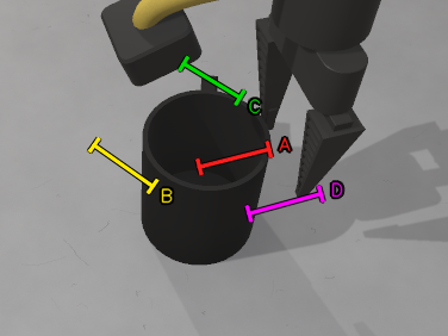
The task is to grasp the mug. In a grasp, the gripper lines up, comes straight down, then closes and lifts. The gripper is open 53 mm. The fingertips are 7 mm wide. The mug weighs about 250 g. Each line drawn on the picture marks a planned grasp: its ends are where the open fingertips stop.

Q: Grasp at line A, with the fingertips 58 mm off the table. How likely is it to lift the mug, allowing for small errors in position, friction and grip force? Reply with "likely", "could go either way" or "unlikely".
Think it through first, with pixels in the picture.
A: Open fingertips: [199, 166] and [269, 149]
Way in: clear.
The fingers overlap it by 35 mm from their tips.
Width at the pads: 3 mm
Once gripped, the pads press on it head-on.
Weight: about 250 g
Center of mass: [201, 178], 38 mm horizontally from the middle of where it's gripped
The pads can hold that.
Answer: likely
